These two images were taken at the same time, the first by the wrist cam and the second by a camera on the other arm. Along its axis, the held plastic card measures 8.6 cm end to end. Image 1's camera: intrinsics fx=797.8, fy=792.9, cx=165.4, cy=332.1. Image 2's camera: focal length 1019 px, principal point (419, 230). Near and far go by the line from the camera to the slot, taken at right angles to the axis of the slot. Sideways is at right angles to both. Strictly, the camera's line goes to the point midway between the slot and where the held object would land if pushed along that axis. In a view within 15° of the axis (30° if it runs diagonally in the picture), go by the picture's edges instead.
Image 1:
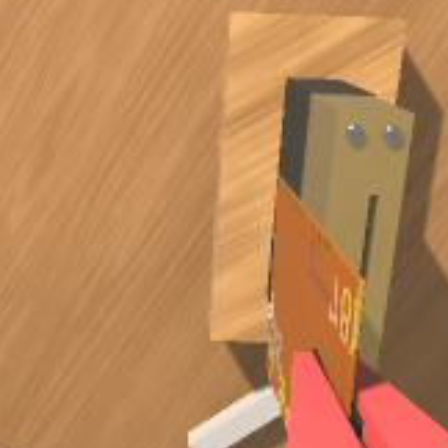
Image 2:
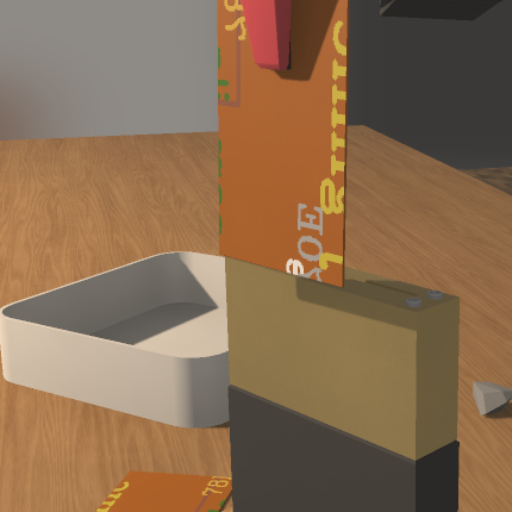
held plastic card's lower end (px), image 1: (273, 277)
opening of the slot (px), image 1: (360, 293)
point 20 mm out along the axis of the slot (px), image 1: (377, 318)
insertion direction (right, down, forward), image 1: [0.02, -0.37, 0.93]
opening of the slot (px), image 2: (351, 277)
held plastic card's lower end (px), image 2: (278, 270)
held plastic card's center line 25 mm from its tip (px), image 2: (278, 188)
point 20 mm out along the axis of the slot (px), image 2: (351, 216)
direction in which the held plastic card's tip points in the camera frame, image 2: [-0.03, 0.98, 0.21]
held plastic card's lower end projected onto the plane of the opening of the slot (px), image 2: (279, 291)
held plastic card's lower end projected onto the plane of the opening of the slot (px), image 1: (270, 269)
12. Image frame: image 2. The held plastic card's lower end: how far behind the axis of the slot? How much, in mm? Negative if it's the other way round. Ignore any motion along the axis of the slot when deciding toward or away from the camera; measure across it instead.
-13.2
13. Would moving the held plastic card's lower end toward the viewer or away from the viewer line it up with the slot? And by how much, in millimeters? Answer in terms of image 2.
13.2 mm away
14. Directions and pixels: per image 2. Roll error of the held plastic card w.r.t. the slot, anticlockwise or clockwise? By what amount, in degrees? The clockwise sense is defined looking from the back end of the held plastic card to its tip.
2° anticlockwise
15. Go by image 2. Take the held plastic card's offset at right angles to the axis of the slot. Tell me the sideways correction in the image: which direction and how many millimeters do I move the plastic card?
Right, 22.7 mm
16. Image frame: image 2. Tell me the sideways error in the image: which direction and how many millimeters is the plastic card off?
Left, 22.7 mm
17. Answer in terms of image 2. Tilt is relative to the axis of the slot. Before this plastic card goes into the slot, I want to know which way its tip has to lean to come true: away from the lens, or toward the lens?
Away from the lens
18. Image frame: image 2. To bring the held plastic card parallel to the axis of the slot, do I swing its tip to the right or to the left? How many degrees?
2° right
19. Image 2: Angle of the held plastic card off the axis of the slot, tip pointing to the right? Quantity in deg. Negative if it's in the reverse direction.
-2
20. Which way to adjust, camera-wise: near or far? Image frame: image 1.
Far.
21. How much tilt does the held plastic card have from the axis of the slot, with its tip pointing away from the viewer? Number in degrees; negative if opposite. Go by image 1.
-1
